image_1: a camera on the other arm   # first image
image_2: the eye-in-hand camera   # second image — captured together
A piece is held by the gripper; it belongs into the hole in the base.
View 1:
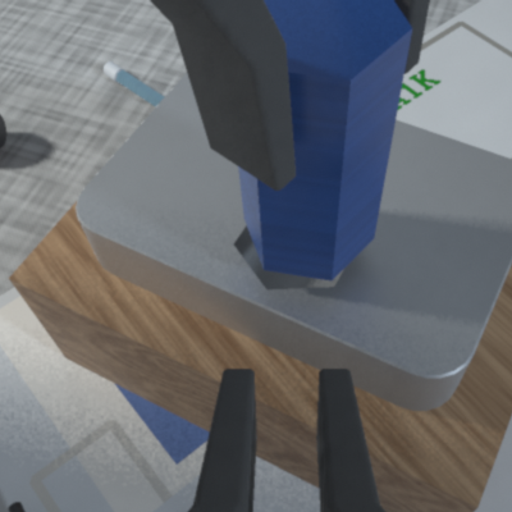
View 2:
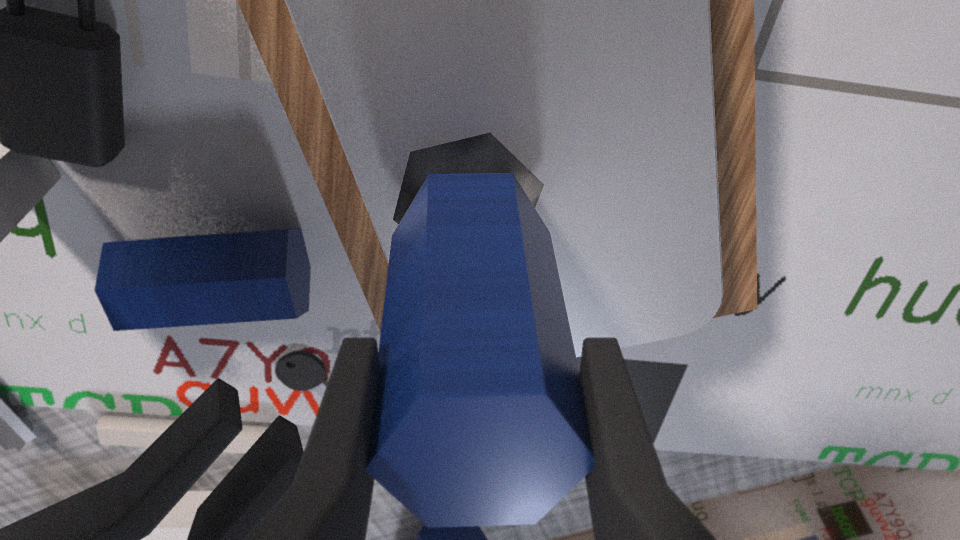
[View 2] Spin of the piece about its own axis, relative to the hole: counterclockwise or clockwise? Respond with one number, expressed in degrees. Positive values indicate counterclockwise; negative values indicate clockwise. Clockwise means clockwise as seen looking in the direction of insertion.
-14
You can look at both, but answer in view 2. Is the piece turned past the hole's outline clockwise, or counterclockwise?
clockwise
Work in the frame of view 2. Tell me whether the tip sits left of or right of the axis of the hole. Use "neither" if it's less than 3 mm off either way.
neither
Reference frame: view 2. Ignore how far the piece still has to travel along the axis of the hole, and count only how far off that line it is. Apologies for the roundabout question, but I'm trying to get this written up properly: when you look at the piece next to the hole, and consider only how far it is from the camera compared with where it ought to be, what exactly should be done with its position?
Move it closer to the camera
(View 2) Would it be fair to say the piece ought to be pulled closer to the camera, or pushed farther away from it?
pulled
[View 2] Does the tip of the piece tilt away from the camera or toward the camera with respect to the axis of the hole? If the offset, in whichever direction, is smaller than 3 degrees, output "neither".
neither
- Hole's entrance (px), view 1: [297, 241]
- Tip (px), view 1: [308, 228]
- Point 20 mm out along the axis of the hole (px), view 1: [297, 193]
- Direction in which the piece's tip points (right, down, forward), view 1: [0.01, 0.50, 0.87]
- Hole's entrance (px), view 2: [467, 202]
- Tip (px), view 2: [471, 233]
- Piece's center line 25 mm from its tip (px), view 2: [474, 305]
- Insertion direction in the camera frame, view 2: [-0.04, -0.58, 0.81]
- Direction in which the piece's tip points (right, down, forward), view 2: [-0.04, -0.60, 0.80]
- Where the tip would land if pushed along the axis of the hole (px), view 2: [470, 214]
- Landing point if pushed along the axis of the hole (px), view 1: [308, 246]
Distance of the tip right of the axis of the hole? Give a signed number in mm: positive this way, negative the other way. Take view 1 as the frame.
3.0
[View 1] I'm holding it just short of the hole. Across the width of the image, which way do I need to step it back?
To the left.
